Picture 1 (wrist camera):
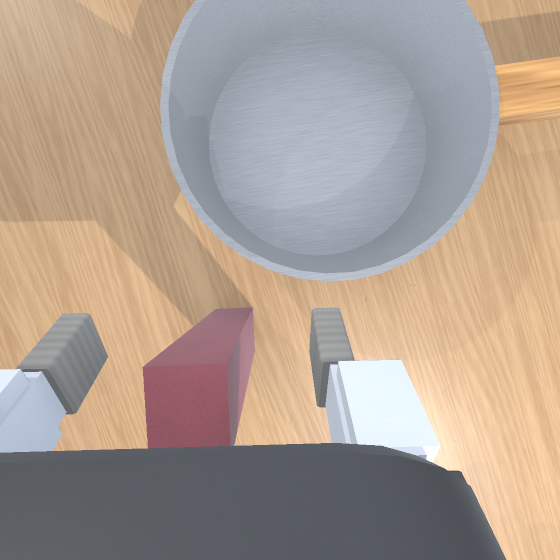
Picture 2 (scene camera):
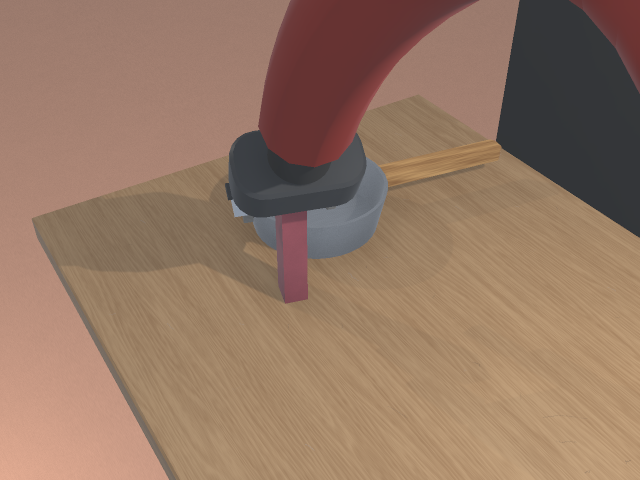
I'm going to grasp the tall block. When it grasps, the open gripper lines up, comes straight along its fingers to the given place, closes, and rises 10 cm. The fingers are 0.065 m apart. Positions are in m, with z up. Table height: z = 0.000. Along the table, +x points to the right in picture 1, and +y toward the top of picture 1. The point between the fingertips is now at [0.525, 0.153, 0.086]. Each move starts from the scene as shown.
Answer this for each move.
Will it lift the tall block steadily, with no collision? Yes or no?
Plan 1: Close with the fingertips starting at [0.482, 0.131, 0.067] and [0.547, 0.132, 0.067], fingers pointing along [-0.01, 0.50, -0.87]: Yes
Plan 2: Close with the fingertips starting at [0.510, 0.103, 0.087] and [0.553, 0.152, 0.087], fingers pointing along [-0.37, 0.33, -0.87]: No
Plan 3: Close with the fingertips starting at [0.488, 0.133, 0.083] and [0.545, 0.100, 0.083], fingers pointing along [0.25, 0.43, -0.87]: No
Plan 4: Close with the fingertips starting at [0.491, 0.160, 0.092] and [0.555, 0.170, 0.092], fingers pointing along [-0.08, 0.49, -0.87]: No
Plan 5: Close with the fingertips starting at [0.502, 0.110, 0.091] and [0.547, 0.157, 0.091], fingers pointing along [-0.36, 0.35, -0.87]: Yes
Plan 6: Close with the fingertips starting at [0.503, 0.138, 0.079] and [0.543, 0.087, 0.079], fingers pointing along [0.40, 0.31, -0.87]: No
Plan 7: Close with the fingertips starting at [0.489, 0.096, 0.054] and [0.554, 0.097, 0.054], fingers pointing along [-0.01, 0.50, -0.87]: No
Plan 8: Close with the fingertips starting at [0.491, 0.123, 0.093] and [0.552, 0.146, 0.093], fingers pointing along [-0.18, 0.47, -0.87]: Yes
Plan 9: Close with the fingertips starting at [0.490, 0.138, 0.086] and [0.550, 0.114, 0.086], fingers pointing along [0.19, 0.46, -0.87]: Yes
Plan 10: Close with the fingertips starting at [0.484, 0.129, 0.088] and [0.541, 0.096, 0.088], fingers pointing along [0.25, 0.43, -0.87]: No
